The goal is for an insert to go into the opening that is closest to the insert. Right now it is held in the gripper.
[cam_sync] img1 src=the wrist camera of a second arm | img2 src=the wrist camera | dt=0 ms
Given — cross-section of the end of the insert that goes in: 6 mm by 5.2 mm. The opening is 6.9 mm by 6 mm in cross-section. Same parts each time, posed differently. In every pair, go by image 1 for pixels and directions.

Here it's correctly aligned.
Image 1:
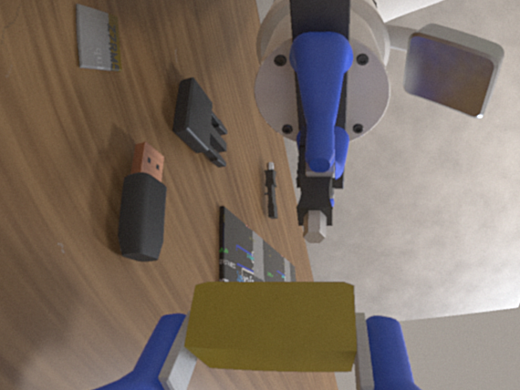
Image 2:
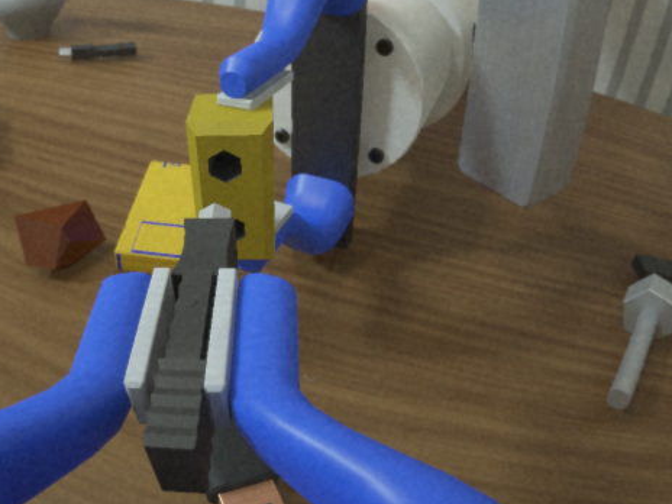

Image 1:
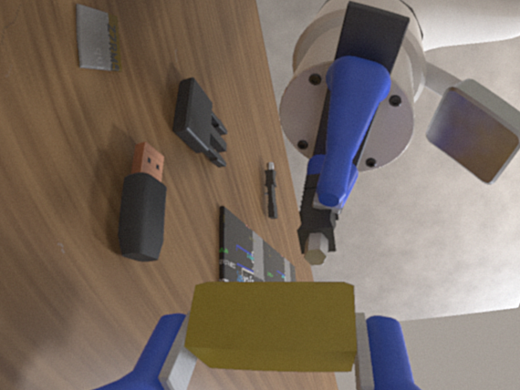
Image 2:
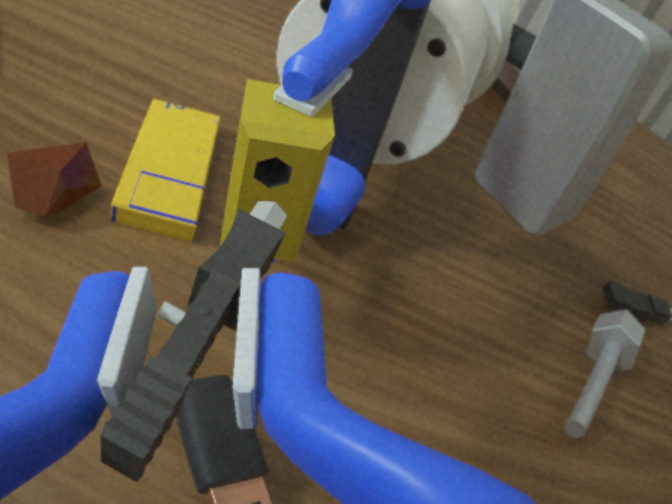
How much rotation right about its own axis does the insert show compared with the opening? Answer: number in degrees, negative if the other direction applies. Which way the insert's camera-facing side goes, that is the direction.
-6
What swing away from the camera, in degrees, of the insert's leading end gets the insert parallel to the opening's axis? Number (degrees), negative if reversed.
19
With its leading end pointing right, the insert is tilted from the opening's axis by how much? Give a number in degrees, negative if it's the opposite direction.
-2
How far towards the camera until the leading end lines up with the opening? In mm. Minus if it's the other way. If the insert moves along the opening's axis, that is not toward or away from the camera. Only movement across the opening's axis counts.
0.0
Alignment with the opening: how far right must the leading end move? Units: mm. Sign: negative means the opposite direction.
-0.4
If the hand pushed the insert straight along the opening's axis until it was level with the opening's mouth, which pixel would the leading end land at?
(314, 296)

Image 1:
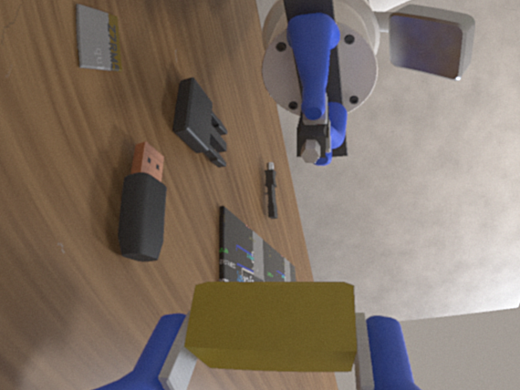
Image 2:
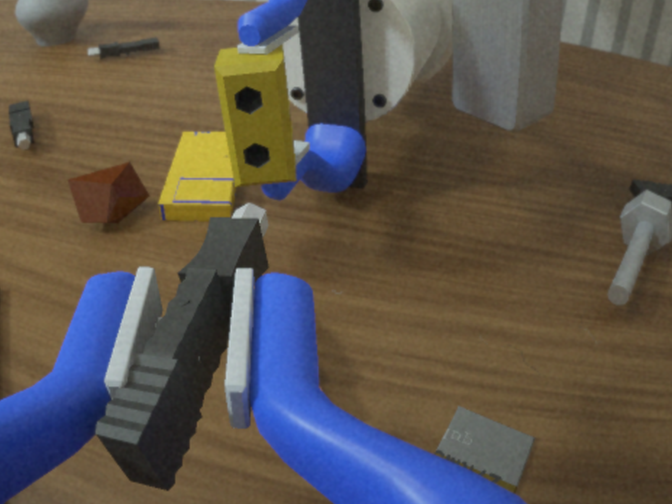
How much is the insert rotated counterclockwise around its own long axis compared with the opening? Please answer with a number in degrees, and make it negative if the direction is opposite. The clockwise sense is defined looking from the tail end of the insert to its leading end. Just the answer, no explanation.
3
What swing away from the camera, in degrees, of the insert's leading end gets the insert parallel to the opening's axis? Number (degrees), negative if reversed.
14
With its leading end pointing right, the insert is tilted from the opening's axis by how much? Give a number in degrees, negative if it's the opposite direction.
-1
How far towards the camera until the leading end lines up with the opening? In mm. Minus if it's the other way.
-2.7
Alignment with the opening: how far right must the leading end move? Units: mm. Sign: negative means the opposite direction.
2.0
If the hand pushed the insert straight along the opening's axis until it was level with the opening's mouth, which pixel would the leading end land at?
(304, 291)

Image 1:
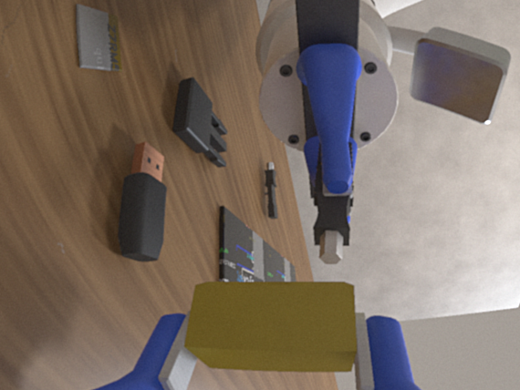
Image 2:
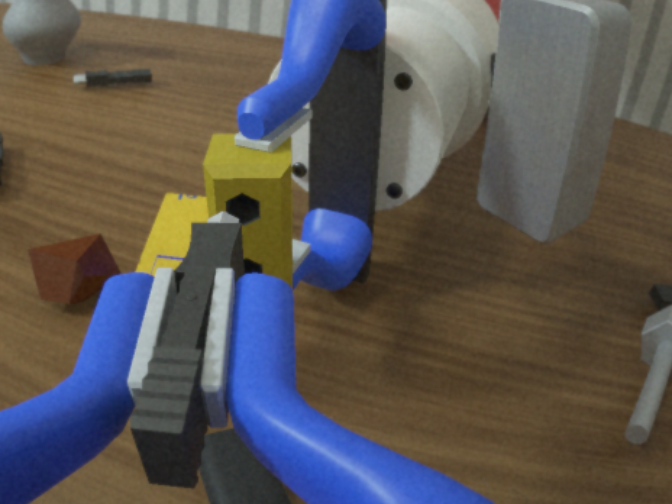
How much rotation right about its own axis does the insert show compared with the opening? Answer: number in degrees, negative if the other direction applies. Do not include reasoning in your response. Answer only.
-1
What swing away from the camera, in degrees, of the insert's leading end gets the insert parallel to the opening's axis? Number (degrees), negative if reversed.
1
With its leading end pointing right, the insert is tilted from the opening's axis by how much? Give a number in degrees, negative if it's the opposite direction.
-3
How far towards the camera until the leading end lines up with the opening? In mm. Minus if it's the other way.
1.9
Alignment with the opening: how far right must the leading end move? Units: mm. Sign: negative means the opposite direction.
-4.2
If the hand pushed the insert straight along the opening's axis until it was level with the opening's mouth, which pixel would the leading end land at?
(330, 300)

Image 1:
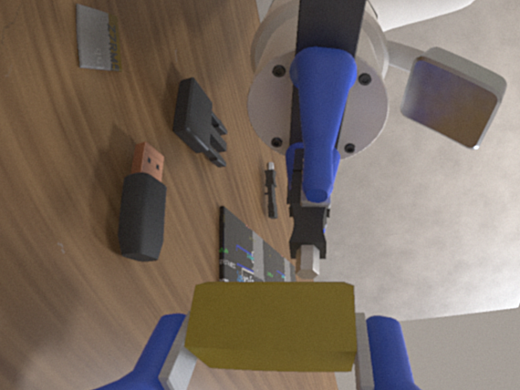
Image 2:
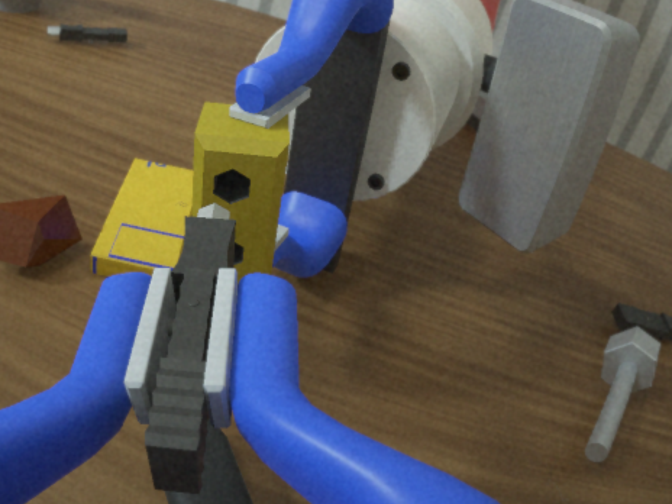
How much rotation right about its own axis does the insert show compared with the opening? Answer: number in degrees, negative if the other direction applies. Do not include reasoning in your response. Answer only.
2
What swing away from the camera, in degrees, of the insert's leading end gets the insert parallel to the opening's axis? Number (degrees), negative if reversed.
0
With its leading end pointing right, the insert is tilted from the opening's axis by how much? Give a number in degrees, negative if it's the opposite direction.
0
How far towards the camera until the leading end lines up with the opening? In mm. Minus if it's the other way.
2.4
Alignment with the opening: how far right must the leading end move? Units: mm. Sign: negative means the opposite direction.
1.6
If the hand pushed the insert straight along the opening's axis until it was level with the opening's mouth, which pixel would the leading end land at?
(306, 301)
